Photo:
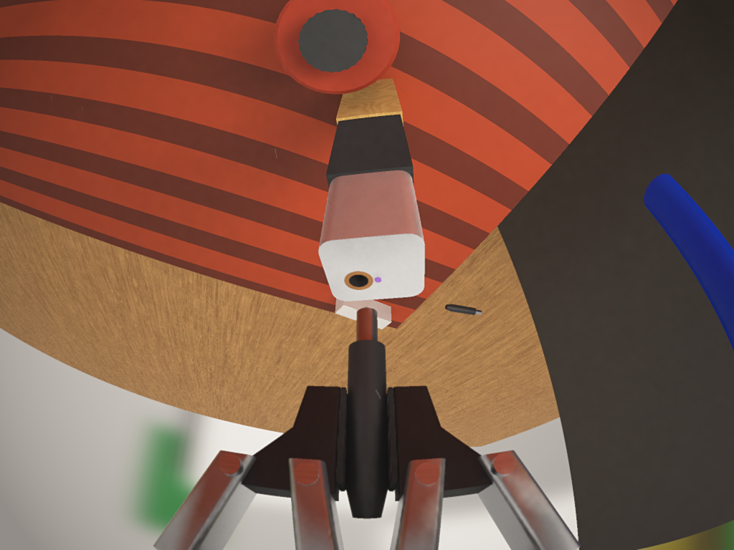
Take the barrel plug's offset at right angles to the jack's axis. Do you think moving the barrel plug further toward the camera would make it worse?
Yes

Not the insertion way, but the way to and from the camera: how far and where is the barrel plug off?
2 mm too close to the camera

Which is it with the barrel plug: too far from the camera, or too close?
Too close to the camera, 2 mm.

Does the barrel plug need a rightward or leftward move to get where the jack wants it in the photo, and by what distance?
Leftward, 2 mm

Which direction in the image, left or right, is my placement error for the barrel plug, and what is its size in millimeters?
Right, 2 mm

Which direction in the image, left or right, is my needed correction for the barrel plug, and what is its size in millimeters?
Left, 2 mm

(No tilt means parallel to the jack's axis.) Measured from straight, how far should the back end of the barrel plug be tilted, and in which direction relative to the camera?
2°, toward the camera

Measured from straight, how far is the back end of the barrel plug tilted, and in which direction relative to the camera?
2°, away from the camera

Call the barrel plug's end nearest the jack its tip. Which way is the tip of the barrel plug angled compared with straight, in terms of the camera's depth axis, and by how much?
Toward the camera, 2°
